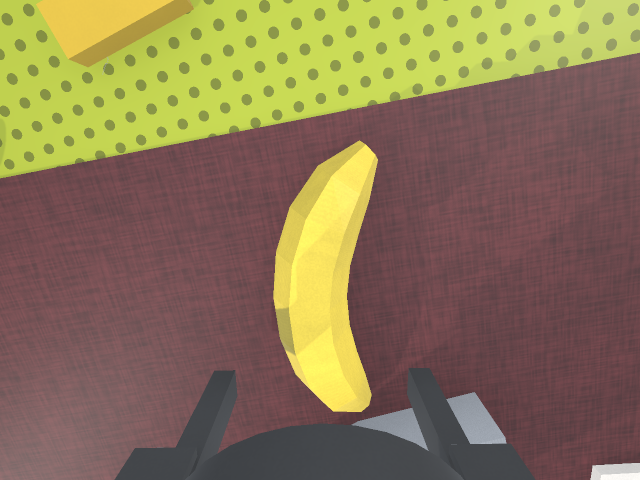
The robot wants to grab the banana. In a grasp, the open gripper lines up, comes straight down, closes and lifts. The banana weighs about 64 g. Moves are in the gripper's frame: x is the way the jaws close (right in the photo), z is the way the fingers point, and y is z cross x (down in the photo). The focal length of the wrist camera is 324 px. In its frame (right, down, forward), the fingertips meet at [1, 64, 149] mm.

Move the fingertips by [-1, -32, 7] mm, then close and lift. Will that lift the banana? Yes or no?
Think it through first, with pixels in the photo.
Open fingertips: [233, 310] and [405, 308]
Their height above the table: 10 mm
Way in: clear.
The fingers overlap it by 18 mm from their tips.
Width at the pads: 33 mm
Once gripped, the pads press on it head-on.
Weight: about 64 g
Center of mass: [323, 295], 9 mm horizontally from the middle of where it's gripped
The pads can hold that.
Answer: Yes

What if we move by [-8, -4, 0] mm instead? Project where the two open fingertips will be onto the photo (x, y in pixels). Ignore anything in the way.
[218, 374] and [389, 372]

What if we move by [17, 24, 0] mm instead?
[276, 424] and [440, 422]

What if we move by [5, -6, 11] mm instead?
[252, 355] and [412, 353]
